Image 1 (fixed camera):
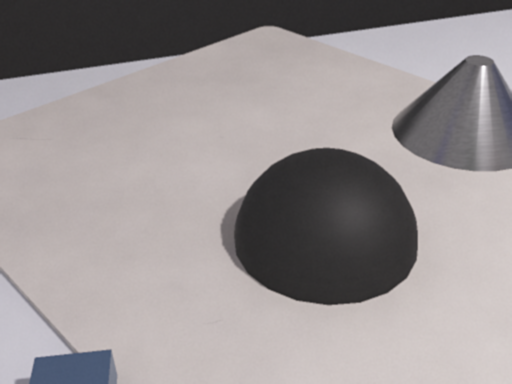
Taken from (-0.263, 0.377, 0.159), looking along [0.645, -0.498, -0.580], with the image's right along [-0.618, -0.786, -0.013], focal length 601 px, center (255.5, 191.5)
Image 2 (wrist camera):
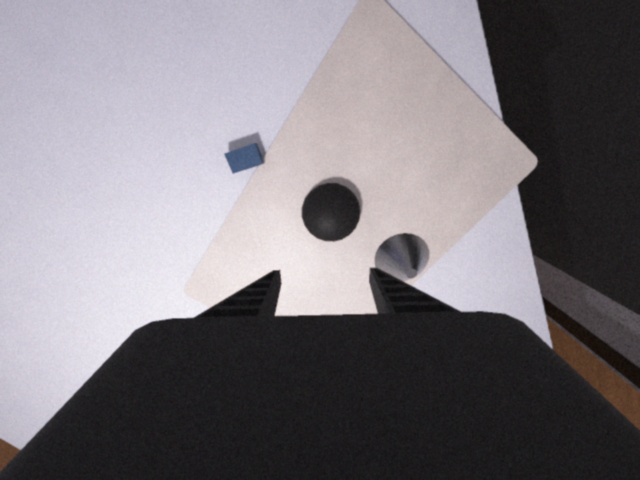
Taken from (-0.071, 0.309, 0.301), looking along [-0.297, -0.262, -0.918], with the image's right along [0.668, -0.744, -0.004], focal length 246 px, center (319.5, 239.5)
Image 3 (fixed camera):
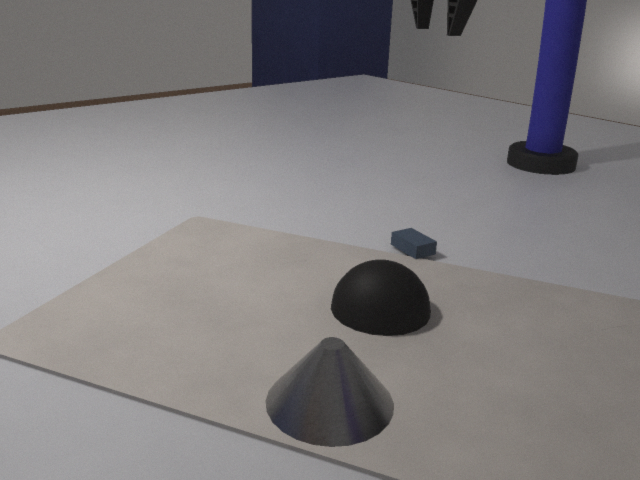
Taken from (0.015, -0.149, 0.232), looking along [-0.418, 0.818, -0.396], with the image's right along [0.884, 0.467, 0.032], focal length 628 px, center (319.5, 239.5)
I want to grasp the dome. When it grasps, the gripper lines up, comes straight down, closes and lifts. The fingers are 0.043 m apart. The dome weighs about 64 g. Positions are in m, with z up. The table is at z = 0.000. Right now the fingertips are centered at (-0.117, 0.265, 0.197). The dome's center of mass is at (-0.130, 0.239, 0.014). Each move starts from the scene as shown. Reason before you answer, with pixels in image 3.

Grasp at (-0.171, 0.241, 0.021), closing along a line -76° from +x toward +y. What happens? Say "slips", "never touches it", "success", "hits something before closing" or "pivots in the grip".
Open fingertips: (327, 282) and (339, 259)
Their height above the table: 0.021 m
Way in: clear.
Between the pads: nothing. They close 0.005 m to the side of it.
Answer: never touches it

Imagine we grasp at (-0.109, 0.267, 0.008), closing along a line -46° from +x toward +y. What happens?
Open fingertips: (409, 279) and (433, 305)
Their height above the table: 0.008 m
Way in: a finger hits the dome at (429, 300).
Answer: A finger hits the dome on the way in.
